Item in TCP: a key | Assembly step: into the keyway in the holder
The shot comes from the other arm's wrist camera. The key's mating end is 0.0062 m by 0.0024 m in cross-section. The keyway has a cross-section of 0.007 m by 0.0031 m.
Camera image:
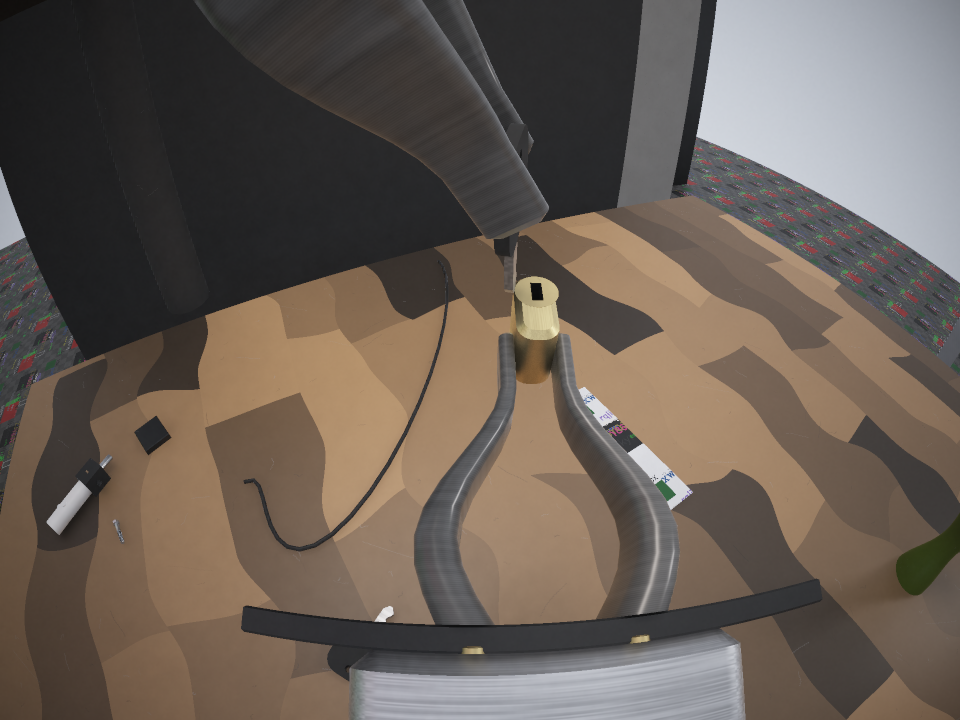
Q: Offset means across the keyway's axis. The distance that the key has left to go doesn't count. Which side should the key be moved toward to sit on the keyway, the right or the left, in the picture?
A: right

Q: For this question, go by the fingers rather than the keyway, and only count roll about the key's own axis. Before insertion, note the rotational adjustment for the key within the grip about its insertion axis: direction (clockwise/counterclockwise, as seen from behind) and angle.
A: Counterclockwise, 12.7°

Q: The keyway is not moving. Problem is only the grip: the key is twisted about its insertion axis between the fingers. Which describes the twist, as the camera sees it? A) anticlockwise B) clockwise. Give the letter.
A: B

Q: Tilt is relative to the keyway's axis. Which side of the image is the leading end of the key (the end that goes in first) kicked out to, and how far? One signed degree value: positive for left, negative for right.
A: -2.3°

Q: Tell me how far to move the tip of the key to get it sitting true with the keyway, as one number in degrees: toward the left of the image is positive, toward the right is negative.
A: 2.3°

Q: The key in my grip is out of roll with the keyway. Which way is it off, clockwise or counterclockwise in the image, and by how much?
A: Clockwise, by 12.7°.

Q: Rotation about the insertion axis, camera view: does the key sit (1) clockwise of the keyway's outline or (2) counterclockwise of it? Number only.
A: 1

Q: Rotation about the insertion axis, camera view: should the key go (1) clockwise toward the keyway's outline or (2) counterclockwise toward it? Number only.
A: 2
